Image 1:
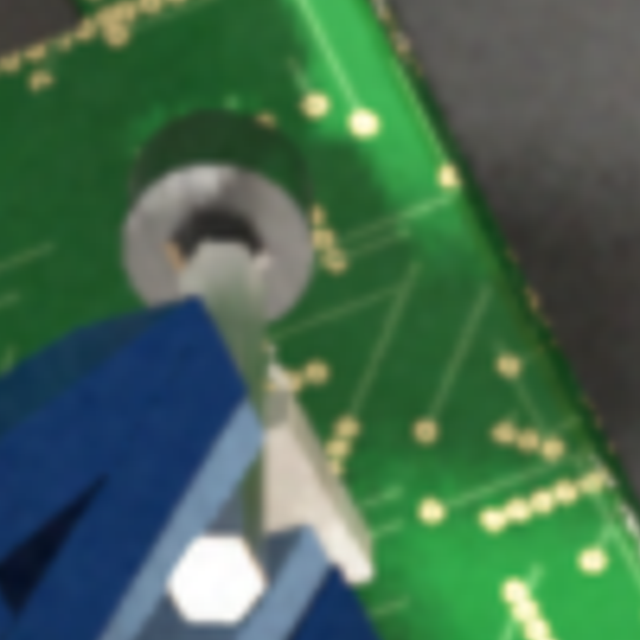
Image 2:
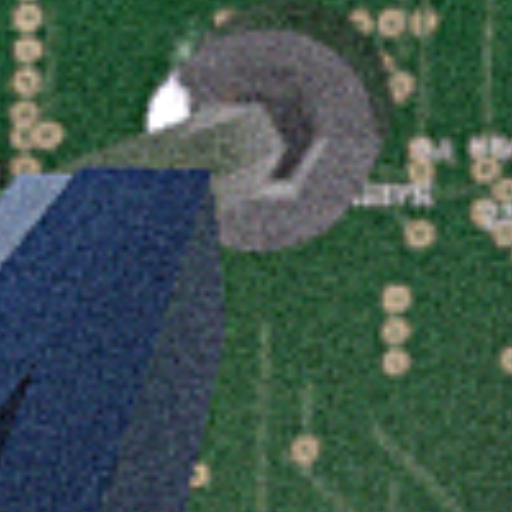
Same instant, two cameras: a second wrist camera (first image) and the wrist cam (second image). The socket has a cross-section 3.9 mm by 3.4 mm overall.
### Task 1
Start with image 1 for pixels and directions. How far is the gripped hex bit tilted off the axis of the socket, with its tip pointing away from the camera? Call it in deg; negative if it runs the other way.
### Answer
10.9
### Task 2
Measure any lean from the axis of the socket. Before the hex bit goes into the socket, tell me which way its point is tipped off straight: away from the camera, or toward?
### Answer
Away
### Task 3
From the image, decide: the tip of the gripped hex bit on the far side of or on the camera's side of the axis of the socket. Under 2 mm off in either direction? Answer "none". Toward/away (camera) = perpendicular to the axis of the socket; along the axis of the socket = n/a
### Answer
none
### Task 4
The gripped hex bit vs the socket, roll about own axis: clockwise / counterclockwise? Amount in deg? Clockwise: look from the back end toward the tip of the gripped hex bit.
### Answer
counterclockwise, 0.2°
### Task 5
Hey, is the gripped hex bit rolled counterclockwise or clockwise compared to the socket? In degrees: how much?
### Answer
counterclockwise, 0.2°
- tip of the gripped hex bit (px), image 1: [222, 277]
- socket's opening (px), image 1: [218, 250]
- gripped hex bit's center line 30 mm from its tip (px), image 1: [214, 560]
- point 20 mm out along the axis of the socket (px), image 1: [206, 508]
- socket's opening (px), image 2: [262, 140]
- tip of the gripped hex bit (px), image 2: [237, 147]
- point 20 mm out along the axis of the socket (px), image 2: [162, 288]
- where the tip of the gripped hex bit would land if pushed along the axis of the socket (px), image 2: [252, 126]
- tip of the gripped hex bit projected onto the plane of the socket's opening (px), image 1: [224, 239]
